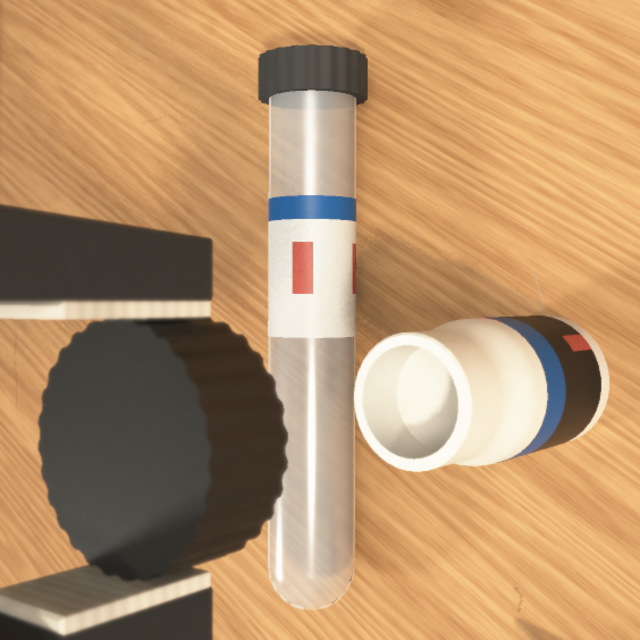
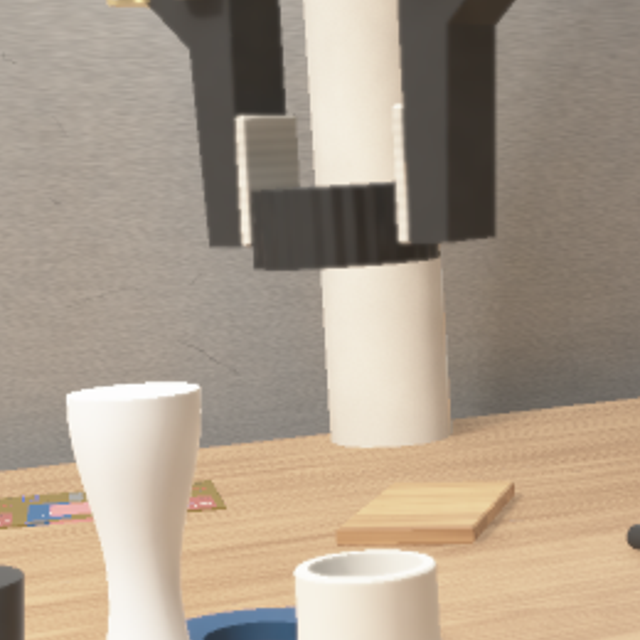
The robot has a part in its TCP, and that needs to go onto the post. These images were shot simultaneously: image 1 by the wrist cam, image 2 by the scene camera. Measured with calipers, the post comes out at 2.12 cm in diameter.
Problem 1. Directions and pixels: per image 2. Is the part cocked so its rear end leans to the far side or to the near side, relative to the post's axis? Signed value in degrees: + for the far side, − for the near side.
0.1

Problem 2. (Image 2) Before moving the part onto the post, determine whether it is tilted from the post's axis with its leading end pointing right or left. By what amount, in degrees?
Right, 0.2°
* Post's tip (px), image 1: (408, 401)
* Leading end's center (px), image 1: (195, 435)
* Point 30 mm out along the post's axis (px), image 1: (280, 422)
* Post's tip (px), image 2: (365, 564)
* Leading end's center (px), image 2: (347, 262)
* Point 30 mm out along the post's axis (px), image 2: (353, 363)
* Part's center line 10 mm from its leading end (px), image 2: (343, 195)
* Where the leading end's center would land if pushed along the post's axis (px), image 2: (364, 565)
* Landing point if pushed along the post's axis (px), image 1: (410, 401)
